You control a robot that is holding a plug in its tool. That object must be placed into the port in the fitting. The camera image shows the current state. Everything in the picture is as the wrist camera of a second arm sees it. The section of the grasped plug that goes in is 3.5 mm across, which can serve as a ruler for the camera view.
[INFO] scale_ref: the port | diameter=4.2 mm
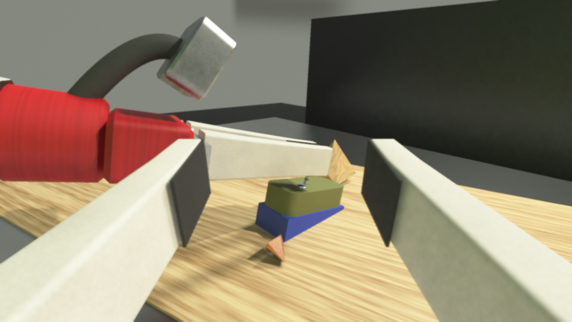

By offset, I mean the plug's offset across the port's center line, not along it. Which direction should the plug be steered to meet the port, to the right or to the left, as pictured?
It should be steered to the left.
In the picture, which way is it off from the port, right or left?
right
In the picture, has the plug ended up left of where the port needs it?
No
